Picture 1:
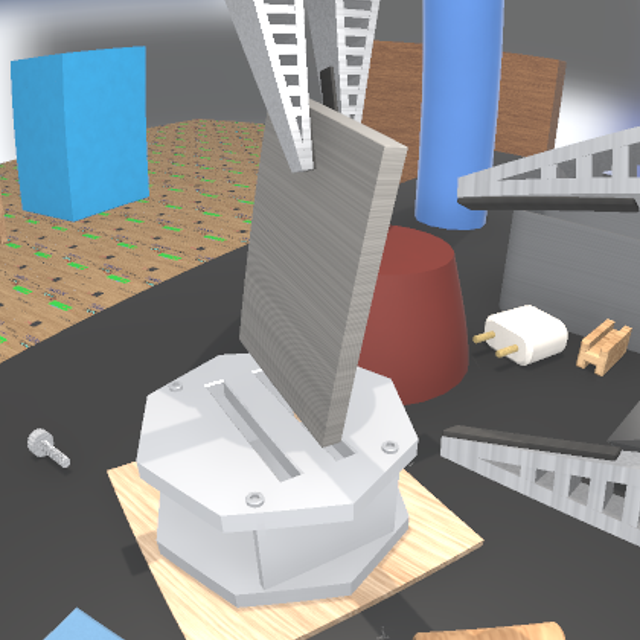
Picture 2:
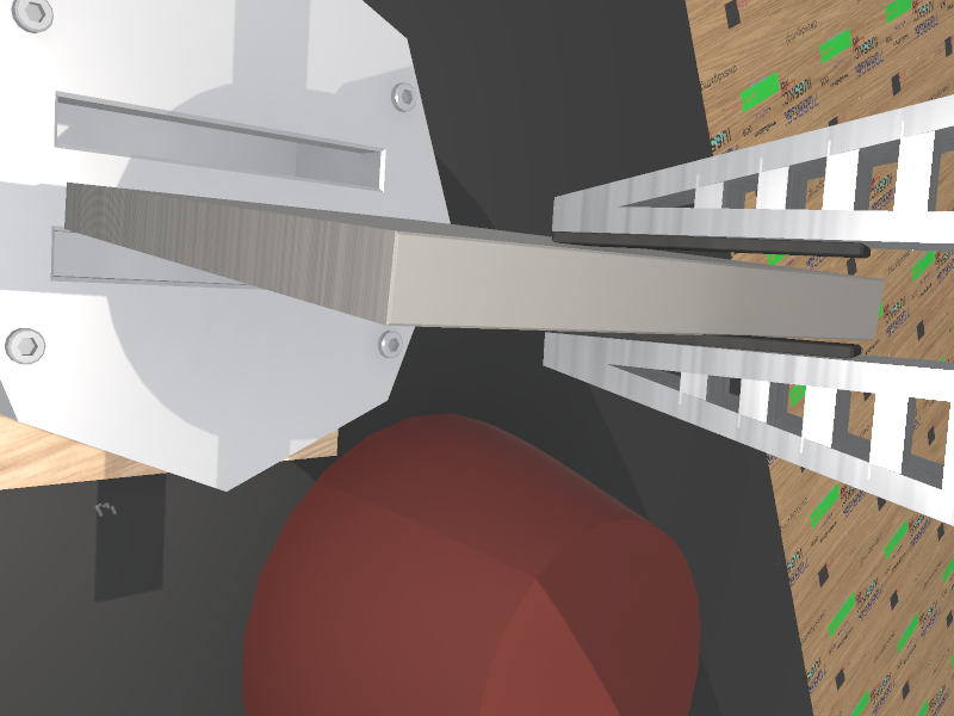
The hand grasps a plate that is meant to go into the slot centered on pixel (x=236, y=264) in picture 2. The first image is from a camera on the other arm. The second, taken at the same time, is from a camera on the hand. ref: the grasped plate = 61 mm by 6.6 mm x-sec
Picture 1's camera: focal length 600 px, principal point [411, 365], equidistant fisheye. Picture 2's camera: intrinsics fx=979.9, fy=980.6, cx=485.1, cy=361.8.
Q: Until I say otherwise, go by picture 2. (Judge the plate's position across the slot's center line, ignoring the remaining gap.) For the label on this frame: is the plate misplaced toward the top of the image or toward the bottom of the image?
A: Top
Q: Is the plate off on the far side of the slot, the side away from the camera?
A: No
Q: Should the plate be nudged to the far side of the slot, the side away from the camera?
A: Yes
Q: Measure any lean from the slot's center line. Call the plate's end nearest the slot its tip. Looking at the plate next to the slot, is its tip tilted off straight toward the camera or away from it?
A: Its tip is tilted off away from the camera.
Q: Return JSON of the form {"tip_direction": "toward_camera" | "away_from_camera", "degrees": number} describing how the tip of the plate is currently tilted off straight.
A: {"tip_direction": "away_from_camera", "degrees": 8}
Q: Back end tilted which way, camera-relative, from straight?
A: Toward the camera.
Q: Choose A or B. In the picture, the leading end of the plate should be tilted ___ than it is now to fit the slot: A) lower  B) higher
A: A
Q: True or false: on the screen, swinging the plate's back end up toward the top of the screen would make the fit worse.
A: False
